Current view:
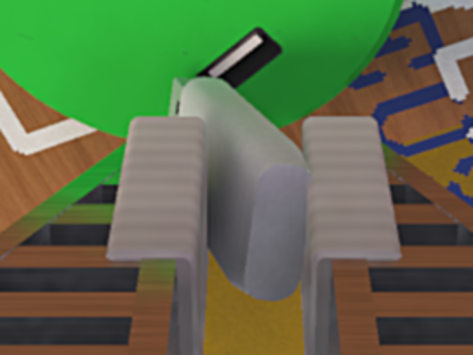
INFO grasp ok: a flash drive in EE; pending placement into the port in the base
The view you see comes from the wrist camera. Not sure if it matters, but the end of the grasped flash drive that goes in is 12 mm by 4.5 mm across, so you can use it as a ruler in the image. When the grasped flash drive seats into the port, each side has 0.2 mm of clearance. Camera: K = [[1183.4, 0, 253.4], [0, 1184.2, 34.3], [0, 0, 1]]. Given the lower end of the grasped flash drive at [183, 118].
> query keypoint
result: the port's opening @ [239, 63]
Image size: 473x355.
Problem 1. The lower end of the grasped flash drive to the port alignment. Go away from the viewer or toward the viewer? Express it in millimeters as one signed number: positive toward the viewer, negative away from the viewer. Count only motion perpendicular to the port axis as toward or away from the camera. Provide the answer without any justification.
8
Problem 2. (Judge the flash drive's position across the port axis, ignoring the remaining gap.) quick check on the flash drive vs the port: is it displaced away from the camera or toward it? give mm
away from the camera, 8 mm
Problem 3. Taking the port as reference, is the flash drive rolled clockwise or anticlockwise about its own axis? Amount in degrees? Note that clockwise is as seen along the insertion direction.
anticlockwise, 37 degrees
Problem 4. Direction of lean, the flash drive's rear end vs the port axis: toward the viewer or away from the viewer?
toward
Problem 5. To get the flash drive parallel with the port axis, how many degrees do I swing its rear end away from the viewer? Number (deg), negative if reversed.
22
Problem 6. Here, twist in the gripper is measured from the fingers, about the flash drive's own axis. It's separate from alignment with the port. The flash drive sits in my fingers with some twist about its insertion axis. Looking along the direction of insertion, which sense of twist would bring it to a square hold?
Counterclockwise
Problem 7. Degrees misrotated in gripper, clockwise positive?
+8°
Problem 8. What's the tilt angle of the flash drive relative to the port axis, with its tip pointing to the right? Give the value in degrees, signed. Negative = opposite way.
-14
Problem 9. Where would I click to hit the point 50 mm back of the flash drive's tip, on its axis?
[275, 228]
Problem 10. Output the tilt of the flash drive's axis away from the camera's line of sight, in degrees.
18 degrees
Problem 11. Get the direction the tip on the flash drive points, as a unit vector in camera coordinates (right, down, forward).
[-0.25, -0.16, 0.95]
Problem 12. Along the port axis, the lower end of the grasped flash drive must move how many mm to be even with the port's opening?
4 mm
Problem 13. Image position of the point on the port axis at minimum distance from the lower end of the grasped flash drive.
[237, 78]
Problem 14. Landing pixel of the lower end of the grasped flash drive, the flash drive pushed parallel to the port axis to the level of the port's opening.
[186, 102]
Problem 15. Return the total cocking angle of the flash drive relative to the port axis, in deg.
26 degrees
